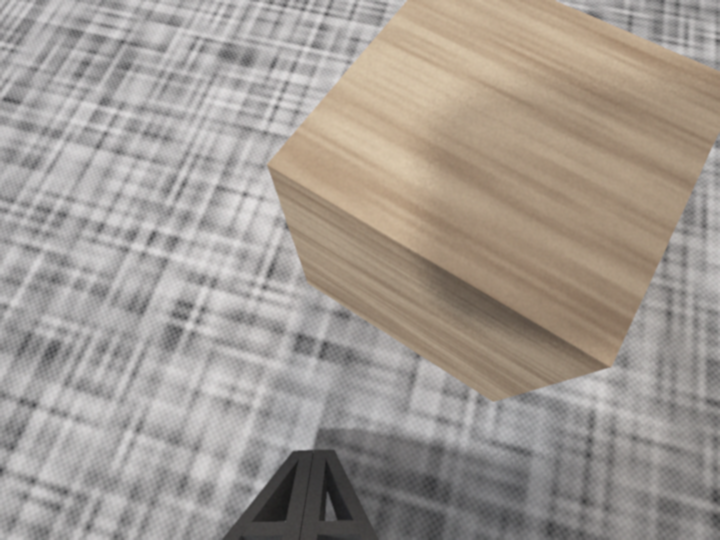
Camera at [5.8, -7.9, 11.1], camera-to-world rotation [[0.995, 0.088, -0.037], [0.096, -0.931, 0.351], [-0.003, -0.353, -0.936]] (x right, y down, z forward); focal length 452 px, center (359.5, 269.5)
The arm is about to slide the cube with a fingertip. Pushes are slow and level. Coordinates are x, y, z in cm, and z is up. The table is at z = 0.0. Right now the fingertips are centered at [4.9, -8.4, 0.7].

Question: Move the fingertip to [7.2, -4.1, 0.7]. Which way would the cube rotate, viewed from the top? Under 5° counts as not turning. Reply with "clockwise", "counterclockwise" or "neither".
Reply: neither
